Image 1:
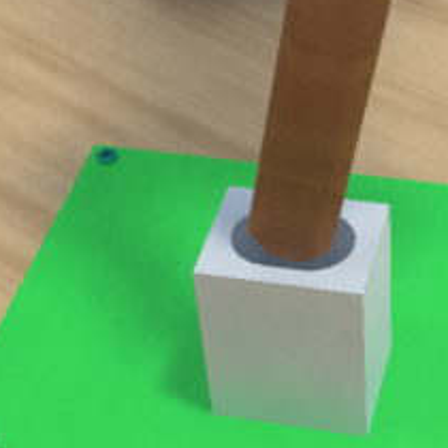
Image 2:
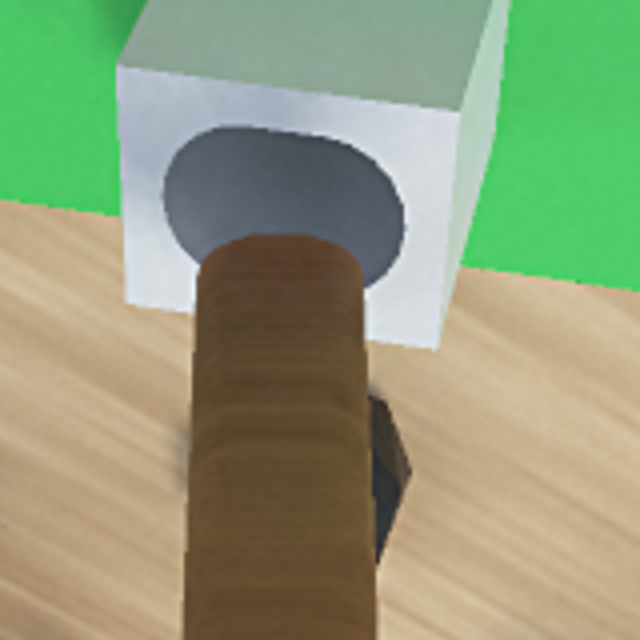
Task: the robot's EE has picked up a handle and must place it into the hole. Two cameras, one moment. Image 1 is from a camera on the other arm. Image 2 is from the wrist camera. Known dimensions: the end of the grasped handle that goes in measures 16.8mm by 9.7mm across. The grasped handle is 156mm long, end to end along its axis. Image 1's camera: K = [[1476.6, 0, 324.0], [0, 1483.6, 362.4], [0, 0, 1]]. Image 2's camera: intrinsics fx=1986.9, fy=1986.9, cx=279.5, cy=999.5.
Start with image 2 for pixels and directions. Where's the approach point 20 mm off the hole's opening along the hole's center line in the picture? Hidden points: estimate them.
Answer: [238, 334]
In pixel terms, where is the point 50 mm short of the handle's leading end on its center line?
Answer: [280, 608]
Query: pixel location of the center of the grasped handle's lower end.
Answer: [280, 259]
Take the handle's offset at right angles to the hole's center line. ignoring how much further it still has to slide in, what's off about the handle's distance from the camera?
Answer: it's too far
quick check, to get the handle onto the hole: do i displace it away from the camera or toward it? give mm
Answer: toward the camera, 4 mm
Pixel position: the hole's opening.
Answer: [283, 214]
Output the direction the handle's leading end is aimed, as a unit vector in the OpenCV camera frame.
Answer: [0.00, -0.82, 0.58]
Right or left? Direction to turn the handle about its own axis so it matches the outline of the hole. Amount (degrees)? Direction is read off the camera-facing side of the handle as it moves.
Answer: right, 1°
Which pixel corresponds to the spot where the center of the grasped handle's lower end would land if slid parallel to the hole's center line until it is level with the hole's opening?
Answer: [282, 252]
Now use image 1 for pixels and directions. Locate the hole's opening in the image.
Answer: [293, 237]
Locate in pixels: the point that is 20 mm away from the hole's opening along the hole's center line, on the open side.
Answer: [287, 156]
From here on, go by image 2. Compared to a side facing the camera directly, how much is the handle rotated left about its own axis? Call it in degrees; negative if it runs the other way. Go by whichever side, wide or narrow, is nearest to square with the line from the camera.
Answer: 0
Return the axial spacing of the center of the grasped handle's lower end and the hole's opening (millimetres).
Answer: 1 mm
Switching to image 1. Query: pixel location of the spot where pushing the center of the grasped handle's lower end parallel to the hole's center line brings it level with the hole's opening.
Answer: [288, 252]
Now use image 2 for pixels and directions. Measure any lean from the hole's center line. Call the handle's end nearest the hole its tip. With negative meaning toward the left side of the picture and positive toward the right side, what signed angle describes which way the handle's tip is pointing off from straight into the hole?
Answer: -12°
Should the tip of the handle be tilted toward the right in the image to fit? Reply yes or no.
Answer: yes
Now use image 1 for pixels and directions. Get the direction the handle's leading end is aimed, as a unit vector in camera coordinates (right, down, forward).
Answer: [-0.16, 0.64, 0.75]
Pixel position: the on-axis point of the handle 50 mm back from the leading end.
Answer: [331, 37]
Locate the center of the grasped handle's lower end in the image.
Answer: [287, 247]
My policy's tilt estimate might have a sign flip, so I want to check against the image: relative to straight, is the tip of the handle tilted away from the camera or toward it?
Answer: The tip is tilted away from the camera.
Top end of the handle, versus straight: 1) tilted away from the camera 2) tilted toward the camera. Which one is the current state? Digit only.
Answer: 2
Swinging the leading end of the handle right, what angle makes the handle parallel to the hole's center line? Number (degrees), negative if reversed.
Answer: 11
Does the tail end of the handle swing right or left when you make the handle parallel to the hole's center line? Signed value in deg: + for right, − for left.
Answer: -11
